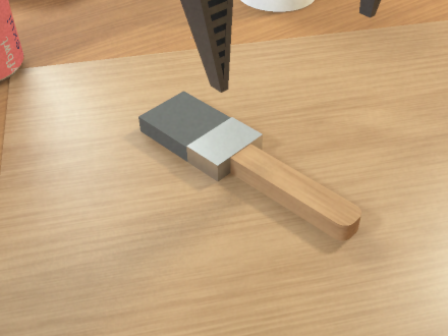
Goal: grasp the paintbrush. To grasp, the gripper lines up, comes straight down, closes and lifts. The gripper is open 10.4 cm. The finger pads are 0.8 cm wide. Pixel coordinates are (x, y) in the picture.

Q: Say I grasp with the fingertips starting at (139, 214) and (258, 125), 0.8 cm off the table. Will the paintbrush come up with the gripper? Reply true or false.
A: true
